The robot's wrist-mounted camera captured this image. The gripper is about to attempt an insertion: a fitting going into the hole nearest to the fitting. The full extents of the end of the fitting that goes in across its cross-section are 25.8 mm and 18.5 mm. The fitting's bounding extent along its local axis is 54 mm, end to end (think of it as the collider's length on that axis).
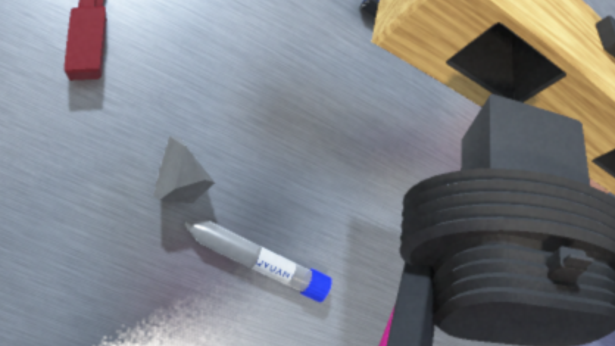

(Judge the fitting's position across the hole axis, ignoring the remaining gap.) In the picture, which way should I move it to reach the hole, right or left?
left

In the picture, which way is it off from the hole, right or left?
right

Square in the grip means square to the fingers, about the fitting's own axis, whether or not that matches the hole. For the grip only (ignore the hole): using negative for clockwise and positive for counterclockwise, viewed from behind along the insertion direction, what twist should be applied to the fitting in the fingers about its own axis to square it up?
25.7°

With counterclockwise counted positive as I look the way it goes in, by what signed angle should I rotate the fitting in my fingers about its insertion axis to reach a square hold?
25.7°

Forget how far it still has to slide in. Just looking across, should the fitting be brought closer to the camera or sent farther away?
closer

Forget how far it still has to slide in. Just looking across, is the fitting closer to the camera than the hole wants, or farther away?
farther away

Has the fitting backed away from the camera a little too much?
Yes

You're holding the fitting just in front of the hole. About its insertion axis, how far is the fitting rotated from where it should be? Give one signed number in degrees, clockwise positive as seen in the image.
-21.3°

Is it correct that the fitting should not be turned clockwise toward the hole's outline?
No
